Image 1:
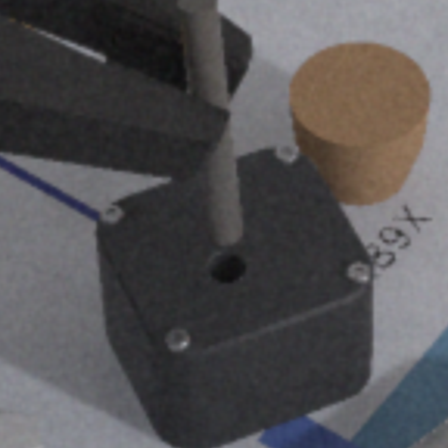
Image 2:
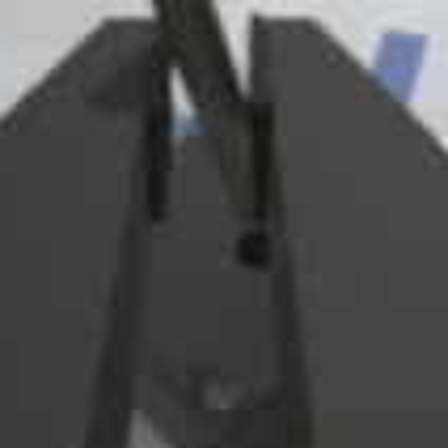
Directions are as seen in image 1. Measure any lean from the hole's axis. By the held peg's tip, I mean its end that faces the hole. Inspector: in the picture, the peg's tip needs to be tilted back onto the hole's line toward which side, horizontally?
Left
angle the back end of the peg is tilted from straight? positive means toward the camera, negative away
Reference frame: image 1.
-9°
